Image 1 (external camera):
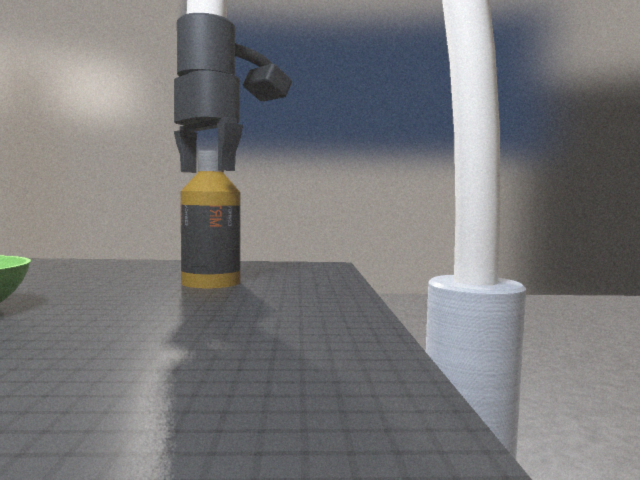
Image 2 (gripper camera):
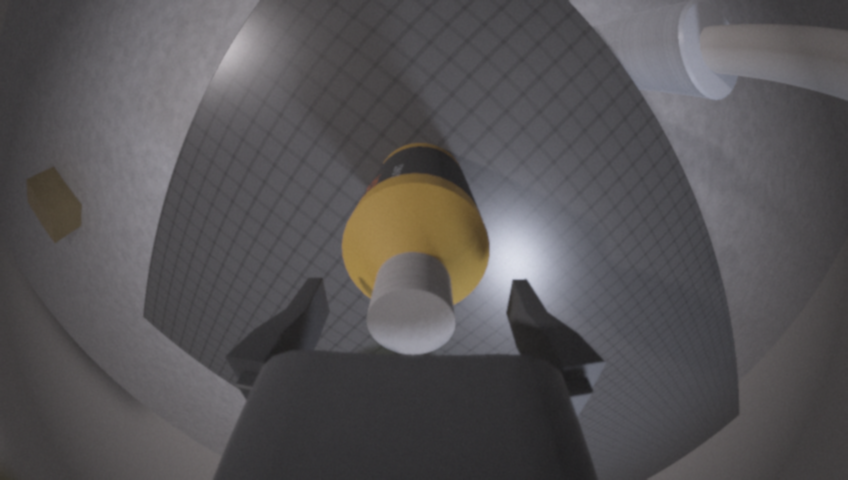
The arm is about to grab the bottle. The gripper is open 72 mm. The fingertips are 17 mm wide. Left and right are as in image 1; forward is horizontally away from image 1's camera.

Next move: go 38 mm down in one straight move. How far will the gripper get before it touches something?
About 25 mm
